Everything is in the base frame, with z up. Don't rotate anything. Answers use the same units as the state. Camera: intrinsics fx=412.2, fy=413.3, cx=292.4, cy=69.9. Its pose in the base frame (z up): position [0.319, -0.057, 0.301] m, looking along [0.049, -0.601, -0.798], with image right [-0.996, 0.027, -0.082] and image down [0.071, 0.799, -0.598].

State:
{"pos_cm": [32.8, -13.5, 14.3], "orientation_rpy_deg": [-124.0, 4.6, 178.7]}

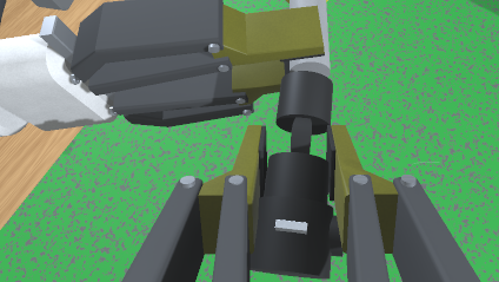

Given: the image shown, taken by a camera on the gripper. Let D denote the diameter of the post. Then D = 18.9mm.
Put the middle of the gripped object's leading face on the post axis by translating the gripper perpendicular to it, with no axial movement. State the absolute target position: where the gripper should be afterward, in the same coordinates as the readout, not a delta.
[32.7, -13.5, 14.1]
